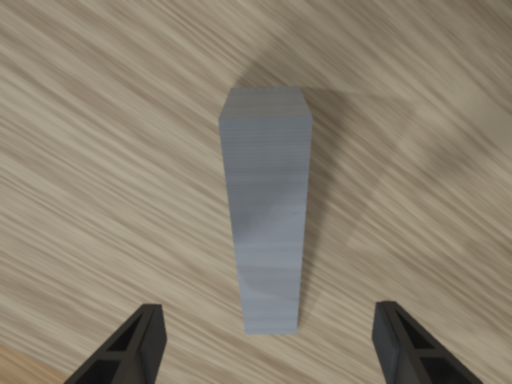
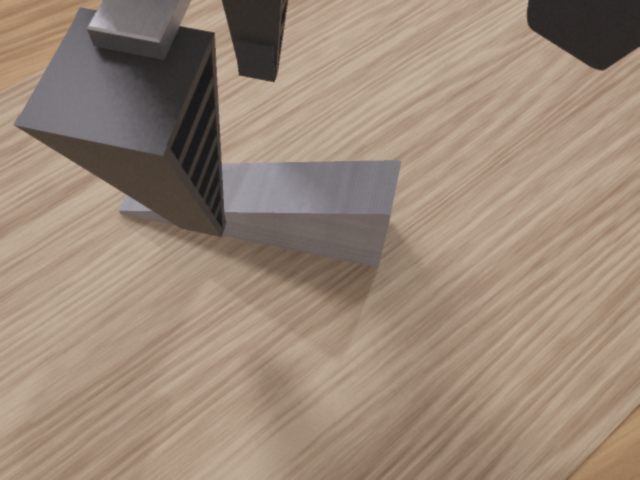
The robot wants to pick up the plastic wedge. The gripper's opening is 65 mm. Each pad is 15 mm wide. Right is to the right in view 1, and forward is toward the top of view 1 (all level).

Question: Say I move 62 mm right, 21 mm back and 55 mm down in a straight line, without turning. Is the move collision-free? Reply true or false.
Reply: false
